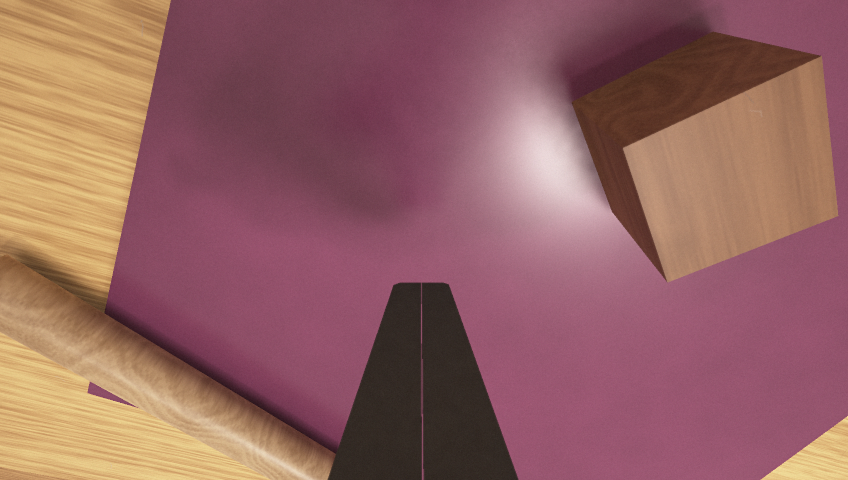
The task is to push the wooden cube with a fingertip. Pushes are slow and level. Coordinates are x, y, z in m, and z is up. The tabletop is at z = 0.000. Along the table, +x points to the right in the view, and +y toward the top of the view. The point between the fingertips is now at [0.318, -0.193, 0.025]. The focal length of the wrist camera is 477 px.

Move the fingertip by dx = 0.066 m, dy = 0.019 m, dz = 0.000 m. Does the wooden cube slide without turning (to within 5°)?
No

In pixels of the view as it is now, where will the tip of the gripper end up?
[693, 222]

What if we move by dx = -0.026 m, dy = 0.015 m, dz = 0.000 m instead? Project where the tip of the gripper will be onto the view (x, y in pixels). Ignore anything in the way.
[314, 239]

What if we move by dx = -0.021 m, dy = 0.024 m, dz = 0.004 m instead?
[329, 215]
